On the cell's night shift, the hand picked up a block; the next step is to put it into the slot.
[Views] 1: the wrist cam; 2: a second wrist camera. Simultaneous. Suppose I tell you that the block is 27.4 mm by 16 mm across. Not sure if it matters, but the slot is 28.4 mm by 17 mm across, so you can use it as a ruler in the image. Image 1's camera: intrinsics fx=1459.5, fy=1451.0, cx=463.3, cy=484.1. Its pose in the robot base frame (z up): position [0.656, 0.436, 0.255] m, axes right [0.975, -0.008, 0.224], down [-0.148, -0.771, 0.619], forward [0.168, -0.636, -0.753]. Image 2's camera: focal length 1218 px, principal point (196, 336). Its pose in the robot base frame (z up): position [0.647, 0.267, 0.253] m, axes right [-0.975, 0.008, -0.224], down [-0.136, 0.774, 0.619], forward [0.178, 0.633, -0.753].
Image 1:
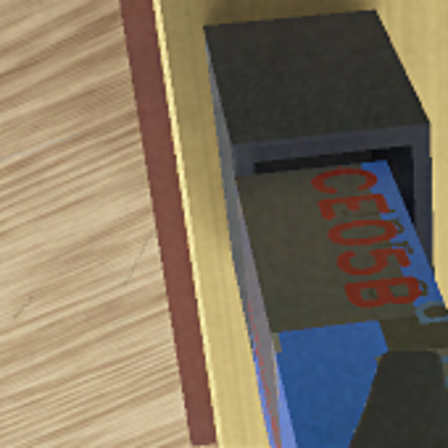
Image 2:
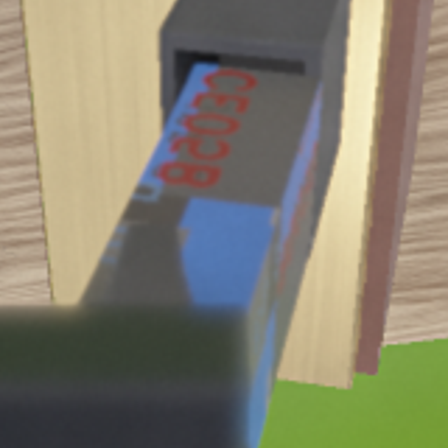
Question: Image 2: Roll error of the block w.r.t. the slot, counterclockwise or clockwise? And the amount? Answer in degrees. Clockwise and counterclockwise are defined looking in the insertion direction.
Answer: 0°
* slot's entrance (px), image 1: (342, 268)
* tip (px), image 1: (319, 280)
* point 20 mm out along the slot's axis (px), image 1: (373, 367)
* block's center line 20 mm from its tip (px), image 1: (348, 381)
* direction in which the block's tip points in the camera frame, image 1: [-0.22, -0.62, 0.75]
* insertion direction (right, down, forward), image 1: [-0.22, -0.62, 0.75]
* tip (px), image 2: (255, 164)
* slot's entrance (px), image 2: (237, 152)
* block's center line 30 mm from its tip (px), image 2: (206, 299)
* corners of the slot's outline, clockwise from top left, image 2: (173, 48), (305, 61), (295, 246), (177, 232)
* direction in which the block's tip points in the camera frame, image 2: [0.22, -0.62, 0.75]
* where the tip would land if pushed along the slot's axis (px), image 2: (258, 156)
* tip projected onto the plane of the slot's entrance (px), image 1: (316, 270)
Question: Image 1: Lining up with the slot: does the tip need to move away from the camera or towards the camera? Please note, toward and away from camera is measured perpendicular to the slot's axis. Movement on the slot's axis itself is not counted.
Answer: away
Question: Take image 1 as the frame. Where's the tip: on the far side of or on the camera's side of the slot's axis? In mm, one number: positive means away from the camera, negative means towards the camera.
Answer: -1
